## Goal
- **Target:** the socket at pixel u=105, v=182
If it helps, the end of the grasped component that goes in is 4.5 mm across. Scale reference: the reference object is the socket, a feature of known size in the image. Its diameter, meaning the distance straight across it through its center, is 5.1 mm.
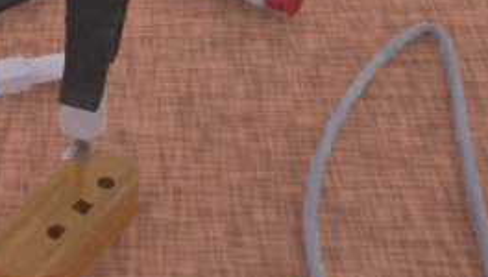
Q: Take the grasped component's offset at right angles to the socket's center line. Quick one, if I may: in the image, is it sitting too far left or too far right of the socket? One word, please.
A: left
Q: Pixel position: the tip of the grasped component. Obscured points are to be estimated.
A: (78, 180)
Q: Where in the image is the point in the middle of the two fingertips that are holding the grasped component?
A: (89, 74)
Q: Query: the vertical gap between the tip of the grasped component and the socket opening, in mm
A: 1.1
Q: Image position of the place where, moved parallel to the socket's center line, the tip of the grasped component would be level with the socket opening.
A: (78, 182)
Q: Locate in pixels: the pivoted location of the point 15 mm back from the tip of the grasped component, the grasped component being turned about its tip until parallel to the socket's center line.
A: (79, 141)
